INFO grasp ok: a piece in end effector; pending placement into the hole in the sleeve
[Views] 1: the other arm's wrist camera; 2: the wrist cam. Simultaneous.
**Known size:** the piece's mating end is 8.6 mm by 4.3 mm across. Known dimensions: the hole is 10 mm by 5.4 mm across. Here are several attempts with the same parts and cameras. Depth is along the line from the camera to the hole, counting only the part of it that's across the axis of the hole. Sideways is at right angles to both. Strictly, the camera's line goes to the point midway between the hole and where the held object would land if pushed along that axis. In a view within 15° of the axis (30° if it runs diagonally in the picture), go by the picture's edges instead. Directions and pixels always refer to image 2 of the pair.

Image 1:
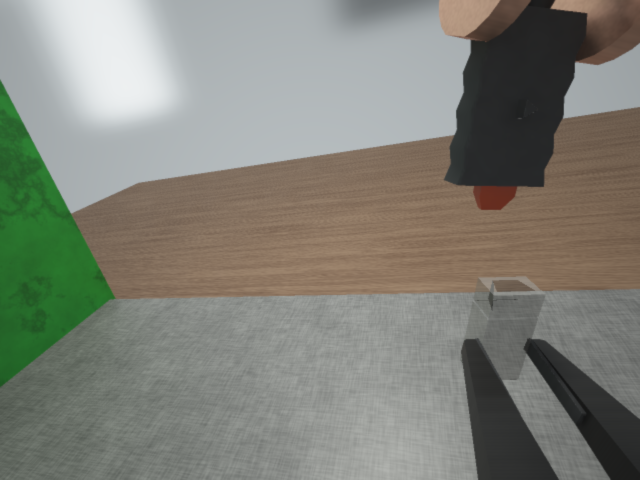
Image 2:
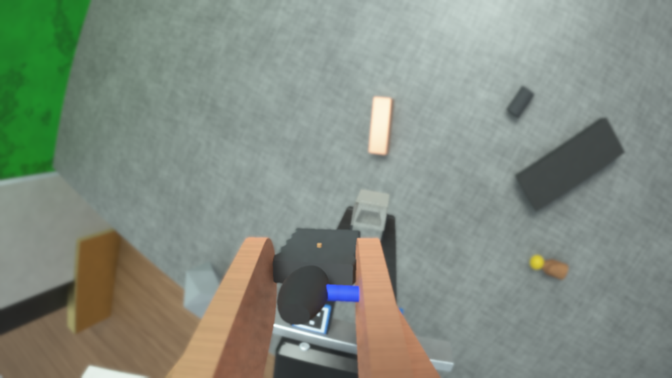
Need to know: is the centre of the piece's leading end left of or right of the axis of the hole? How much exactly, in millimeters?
Left, 10.7 mm
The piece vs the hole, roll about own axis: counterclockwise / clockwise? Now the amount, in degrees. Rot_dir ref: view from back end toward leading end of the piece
Counterclockwise, 7.5 degrees
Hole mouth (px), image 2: [368, 217]
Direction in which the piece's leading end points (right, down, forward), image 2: [0.08, -0.14, 0.99]

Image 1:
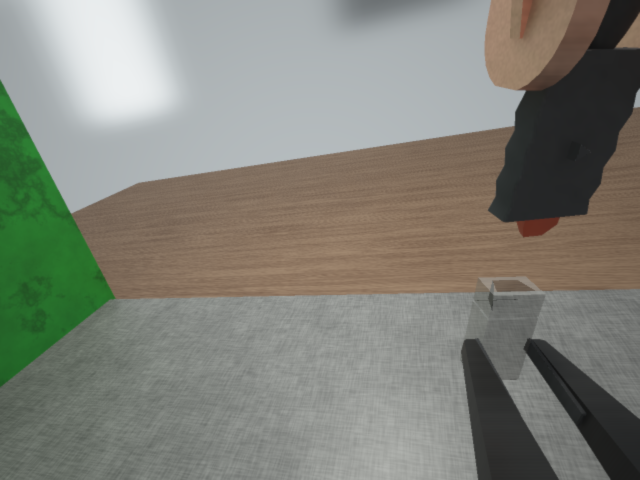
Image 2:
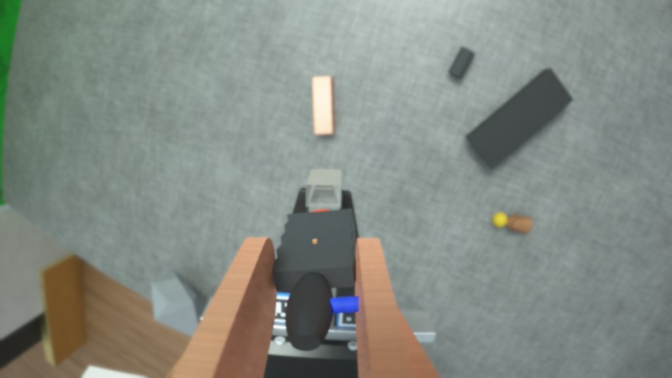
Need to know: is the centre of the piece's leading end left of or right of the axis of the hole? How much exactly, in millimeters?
Right, 0.2 mm
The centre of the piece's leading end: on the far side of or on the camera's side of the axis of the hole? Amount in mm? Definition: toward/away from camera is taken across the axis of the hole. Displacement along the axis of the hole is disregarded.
Far side, 1.3 mm
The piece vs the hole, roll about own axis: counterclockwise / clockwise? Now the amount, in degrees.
Counterclockwise, 7.3 degrees
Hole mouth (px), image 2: [323, 196]
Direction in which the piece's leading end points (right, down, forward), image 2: [0.01, -0.36, 0.93]

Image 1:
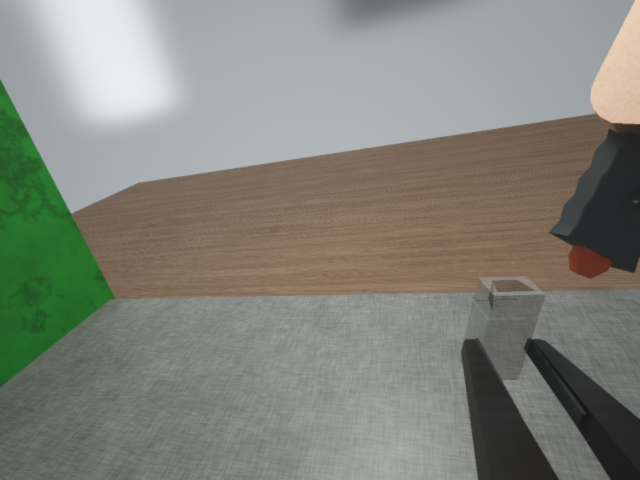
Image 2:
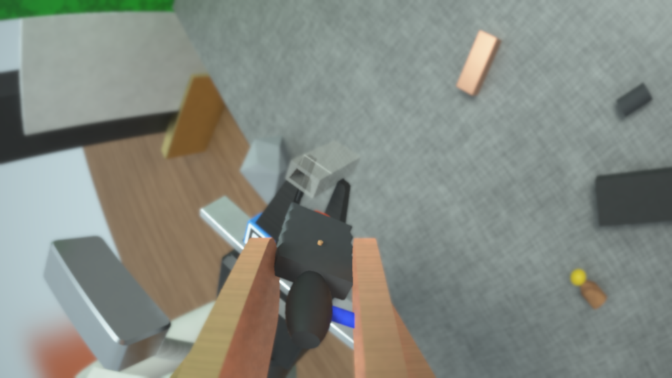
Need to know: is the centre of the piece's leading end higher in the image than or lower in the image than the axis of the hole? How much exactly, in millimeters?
Lower, 13.4 mm
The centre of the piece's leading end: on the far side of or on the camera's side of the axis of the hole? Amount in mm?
Camera's side, 3.6 mm
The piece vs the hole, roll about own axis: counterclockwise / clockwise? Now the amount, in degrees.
Counterclockwise, 0.2 degrees
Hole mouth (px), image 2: [301, 179]
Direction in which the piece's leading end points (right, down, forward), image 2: [0.00, -0.34, 0.94]
